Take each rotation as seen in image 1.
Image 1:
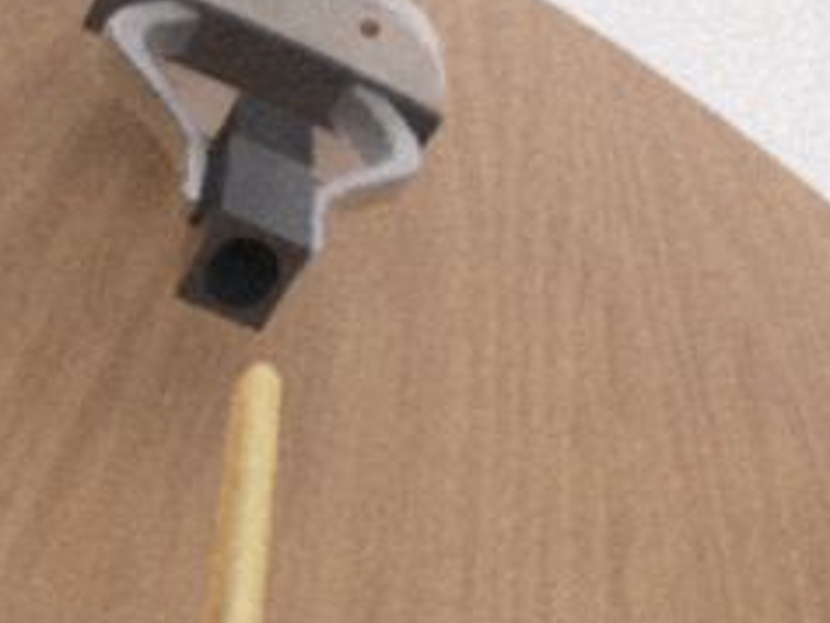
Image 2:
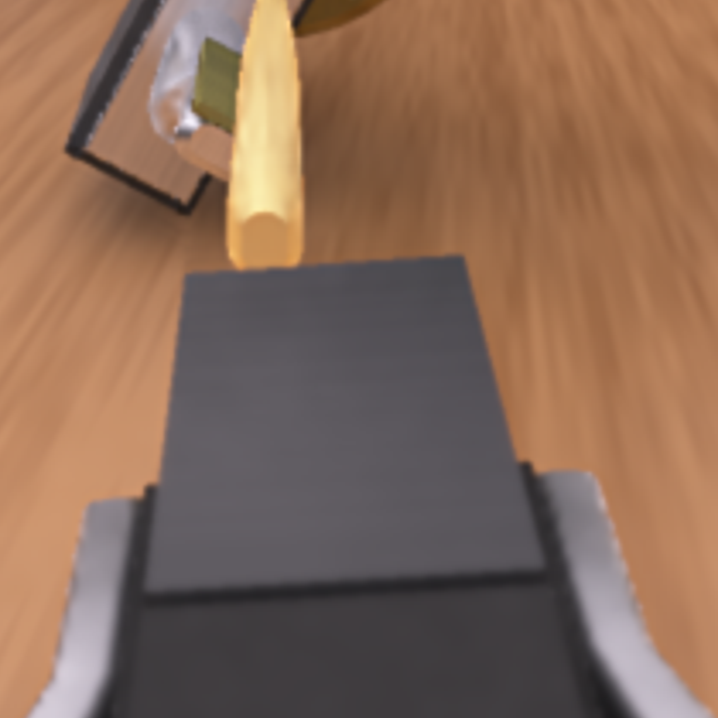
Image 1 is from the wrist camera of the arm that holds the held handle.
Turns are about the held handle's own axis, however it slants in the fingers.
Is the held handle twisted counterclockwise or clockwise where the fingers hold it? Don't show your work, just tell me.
Clockwise
